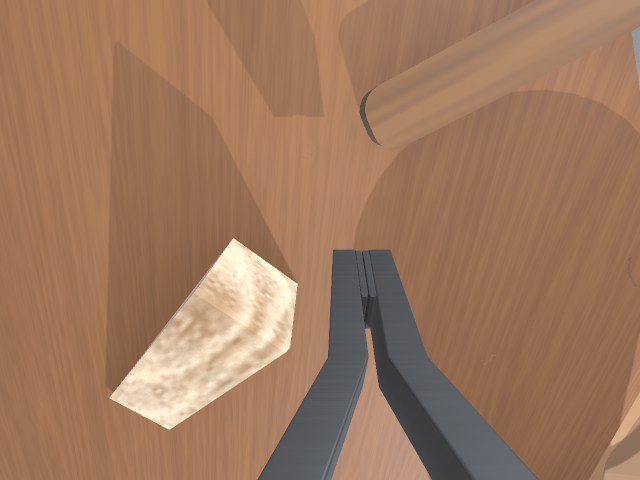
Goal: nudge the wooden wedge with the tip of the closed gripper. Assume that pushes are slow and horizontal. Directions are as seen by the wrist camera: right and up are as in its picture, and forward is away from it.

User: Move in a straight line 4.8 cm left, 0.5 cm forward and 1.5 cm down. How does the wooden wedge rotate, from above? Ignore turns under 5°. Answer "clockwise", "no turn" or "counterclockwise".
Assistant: counterclockwise

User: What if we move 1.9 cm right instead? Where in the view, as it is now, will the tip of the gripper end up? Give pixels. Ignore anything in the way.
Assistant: (428, 267)

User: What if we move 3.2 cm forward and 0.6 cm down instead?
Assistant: (348, 275)

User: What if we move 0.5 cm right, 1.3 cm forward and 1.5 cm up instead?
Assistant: (371, 214)
